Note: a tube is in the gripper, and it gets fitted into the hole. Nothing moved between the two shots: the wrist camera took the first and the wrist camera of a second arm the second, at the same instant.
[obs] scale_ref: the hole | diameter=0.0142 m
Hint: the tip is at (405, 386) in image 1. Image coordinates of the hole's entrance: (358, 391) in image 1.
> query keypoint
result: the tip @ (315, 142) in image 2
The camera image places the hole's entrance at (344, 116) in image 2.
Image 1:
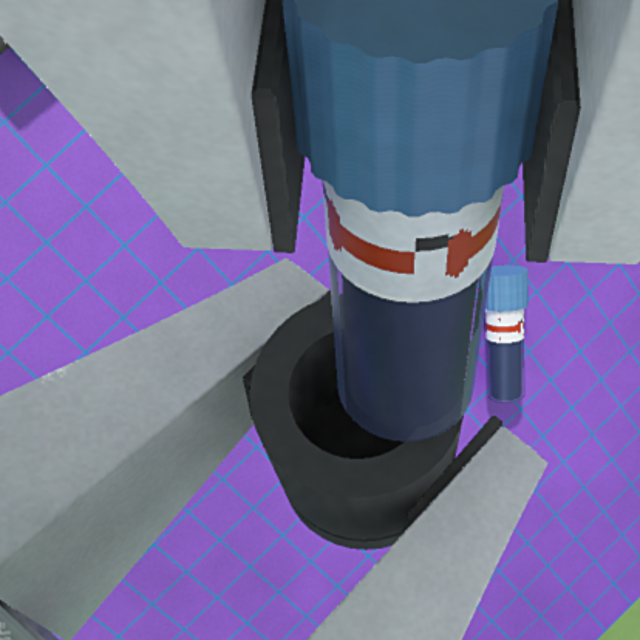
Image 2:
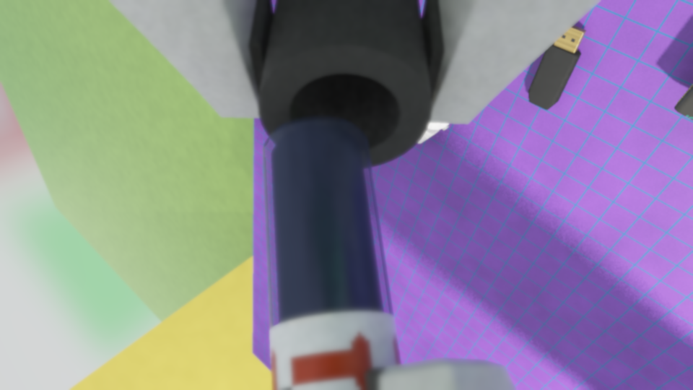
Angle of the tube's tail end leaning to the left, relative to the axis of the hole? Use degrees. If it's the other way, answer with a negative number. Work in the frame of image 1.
-1
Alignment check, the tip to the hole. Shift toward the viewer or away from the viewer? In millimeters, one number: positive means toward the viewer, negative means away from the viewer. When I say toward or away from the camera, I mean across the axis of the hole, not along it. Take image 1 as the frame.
0
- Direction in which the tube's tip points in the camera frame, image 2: [-0.11, -0.90, 0.42]
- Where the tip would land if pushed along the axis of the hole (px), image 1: (405, 393)
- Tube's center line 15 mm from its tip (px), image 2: (325, 252)
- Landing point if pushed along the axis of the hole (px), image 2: (316, 131)
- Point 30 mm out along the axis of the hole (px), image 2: (338, 353)
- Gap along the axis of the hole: 2 mm
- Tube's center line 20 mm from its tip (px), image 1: (410, 260)
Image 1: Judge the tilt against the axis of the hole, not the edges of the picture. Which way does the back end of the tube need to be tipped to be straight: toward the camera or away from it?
The back end needs to be tipped toward the camera.
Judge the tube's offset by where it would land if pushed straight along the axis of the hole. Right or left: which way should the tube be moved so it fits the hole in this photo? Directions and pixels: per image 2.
right
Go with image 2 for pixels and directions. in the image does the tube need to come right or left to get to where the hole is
right
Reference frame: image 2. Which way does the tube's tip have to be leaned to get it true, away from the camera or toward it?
Away
